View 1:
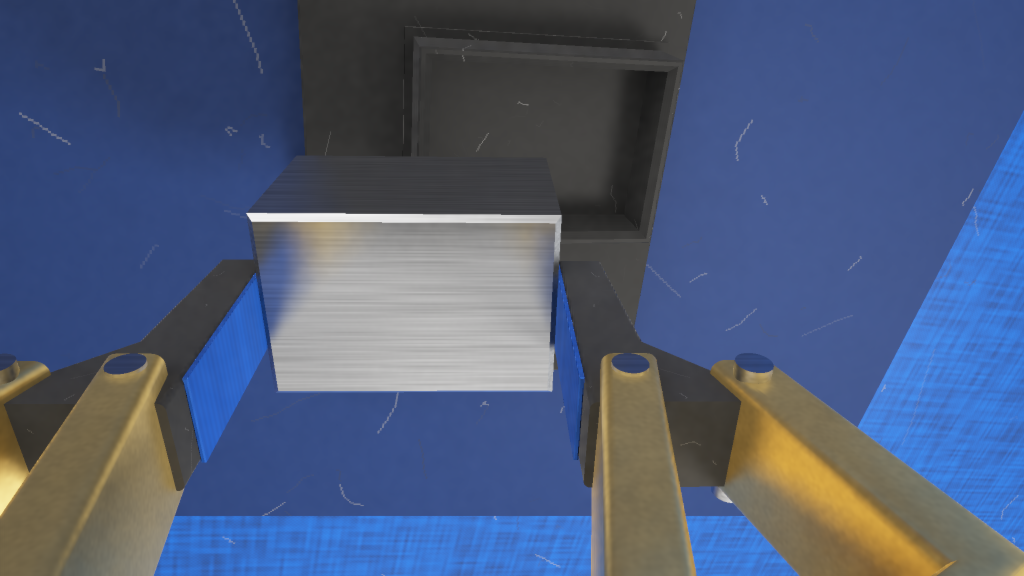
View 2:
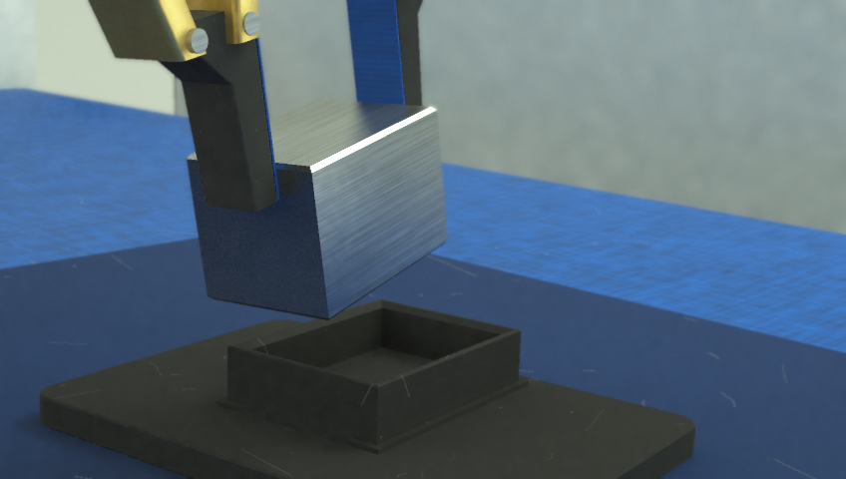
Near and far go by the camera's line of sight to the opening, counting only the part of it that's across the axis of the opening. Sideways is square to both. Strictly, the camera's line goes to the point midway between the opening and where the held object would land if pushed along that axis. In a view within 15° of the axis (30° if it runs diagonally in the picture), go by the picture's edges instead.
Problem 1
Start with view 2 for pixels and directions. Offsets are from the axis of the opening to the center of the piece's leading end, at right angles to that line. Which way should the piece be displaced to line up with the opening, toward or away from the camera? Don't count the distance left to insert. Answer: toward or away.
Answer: away

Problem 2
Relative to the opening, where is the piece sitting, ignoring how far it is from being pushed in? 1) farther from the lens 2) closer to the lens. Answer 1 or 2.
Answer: 2

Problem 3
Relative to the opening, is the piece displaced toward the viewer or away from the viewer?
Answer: Toward the viewer

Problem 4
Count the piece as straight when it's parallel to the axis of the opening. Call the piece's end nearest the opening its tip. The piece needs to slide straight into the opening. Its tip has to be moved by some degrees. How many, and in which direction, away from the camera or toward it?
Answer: 8 degrees, toward the camera.

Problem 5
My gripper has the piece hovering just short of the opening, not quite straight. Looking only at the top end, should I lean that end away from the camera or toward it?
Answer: Away from the camera.

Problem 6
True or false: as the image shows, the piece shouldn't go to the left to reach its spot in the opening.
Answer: True

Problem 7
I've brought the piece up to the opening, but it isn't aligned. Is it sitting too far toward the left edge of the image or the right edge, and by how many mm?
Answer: The left edge, 12 mm

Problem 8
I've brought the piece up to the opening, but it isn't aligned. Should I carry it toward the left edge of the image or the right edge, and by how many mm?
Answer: The right edge, 12 mm

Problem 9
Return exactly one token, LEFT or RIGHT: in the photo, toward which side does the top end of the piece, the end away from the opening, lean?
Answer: LEFT

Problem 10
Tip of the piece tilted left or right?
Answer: Right

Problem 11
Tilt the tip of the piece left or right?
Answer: Left

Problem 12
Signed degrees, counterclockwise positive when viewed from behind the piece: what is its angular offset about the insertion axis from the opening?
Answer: +4
